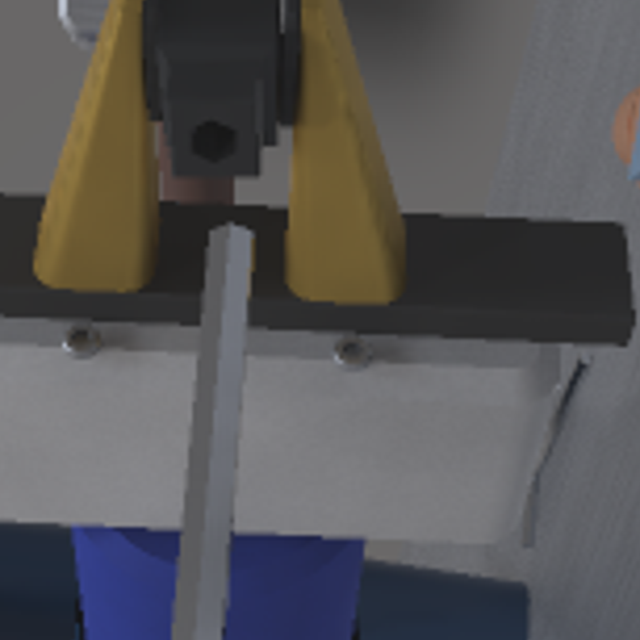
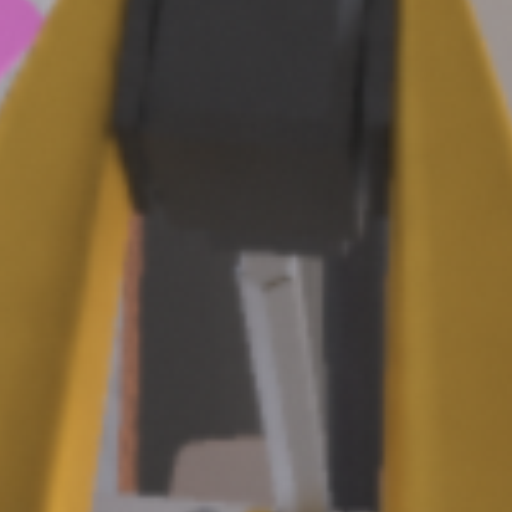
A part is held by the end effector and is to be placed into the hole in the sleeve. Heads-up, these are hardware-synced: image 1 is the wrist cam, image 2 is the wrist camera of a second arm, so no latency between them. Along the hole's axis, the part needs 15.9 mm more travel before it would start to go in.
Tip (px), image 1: (231, 237)
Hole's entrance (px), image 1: (213, 141)
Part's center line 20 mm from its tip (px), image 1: (217, 406)
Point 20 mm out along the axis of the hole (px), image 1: (199, 266)
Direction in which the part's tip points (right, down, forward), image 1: [0.05, -0.83, 0.56]
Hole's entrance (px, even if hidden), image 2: (287, 184)
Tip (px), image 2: (267, 259)
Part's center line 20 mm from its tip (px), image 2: (286, 390)
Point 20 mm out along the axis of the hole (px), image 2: (309, 285)
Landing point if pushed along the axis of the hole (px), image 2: (246, 177)
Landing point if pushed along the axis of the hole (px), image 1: (241, 139)
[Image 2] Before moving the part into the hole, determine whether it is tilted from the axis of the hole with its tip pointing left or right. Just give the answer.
Right
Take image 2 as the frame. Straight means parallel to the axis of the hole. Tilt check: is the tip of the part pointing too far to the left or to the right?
right
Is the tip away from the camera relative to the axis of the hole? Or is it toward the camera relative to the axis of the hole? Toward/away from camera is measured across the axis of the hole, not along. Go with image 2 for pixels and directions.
Away
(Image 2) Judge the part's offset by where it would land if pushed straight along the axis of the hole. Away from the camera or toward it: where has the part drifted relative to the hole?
Away from it
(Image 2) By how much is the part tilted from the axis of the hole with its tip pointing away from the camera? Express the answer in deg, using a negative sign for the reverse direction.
10
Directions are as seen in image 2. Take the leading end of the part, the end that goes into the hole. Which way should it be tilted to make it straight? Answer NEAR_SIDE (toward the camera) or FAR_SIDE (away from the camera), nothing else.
NEAR_SIDE
